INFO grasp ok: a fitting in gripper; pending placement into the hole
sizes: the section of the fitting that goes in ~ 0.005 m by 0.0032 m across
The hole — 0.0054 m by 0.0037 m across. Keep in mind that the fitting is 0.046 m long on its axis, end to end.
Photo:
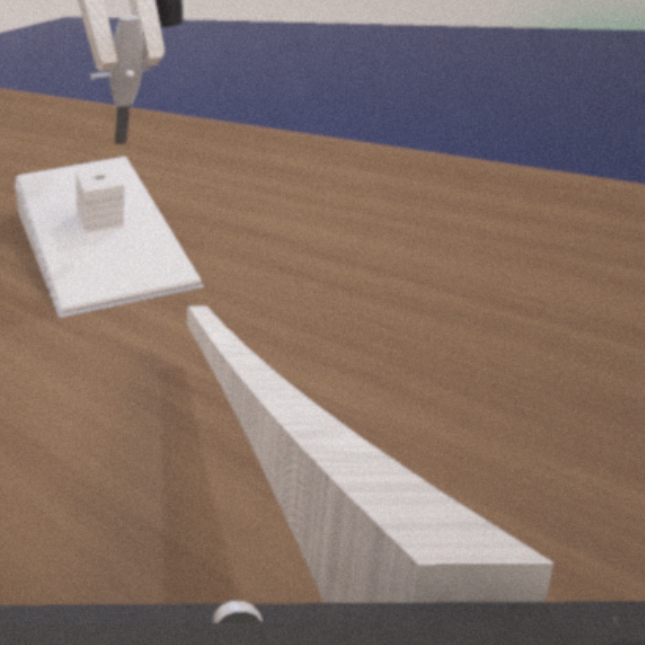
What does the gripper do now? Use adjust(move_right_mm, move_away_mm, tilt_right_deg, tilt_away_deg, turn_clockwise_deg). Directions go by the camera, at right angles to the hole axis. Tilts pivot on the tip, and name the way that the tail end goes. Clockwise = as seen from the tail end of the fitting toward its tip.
adjust(-8.3, 6.5, -3, -1, 0)

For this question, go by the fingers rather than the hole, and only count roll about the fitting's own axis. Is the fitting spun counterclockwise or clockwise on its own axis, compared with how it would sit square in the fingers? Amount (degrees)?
Unclear from this view: probably between 15° clockwise and 39° counterclockwise. I'd look again from closer, or from another side.
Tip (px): (120, 142)
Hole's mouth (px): (99, 177)
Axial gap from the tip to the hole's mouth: 20.2 mm
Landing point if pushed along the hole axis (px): (120, 186)
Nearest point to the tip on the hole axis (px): (99, 133)
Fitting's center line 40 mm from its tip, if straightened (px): (122, 37)
